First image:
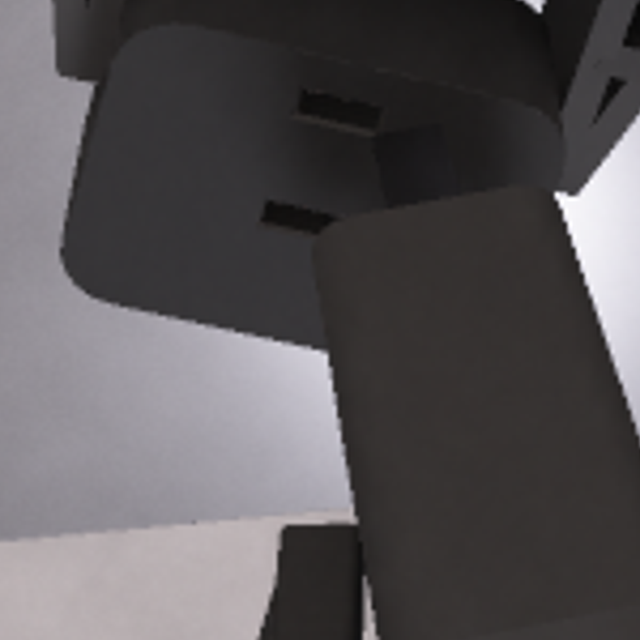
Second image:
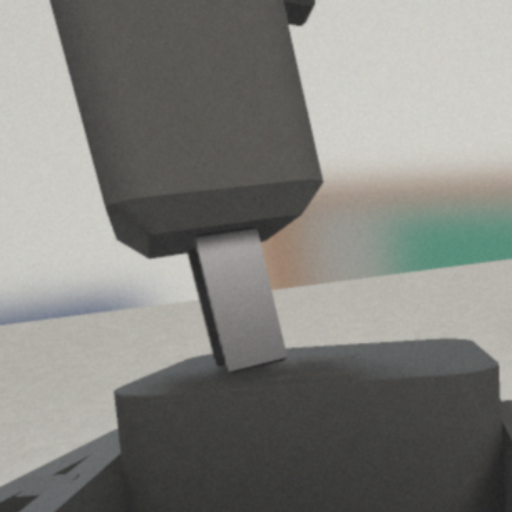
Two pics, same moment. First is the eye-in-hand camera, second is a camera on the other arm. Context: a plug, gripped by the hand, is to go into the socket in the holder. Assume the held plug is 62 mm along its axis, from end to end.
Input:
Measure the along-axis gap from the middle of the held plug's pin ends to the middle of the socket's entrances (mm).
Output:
1.0 mm
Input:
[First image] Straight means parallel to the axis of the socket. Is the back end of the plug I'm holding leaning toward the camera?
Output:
No.
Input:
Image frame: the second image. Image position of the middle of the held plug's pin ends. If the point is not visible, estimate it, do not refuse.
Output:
(249, 363)
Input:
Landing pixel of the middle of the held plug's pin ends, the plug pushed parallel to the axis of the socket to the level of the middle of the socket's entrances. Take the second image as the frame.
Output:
(250, 371)
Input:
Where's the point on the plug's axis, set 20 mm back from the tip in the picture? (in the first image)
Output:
(453, 345)
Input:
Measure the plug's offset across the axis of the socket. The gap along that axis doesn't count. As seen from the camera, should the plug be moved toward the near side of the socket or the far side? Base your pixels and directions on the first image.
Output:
near
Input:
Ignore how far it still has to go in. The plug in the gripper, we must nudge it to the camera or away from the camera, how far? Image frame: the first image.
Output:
To the camera, 1.4 mm.
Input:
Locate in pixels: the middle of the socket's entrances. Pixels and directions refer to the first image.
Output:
(320, 168)
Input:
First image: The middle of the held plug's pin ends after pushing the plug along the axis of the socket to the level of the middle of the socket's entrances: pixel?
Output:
(413, 180)
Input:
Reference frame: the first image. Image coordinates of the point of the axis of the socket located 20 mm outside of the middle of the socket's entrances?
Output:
(316, 317)
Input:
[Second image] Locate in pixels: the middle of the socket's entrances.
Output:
(322, 365)
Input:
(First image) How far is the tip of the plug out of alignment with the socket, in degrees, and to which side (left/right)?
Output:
8 degrees, left
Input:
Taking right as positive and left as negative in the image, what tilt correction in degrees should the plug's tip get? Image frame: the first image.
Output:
8°
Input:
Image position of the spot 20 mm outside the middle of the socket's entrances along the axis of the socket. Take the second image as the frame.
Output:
(310, 200)
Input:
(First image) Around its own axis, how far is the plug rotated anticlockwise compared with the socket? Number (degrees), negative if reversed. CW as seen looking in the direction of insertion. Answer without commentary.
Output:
23
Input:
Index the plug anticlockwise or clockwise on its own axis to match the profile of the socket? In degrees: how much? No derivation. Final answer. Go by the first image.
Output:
clockwise, 23°
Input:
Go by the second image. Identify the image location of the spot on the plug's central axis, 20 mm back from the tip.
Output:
(208, 197)
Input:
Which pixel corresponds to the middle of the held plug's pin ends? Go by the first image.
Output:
(413, 187)
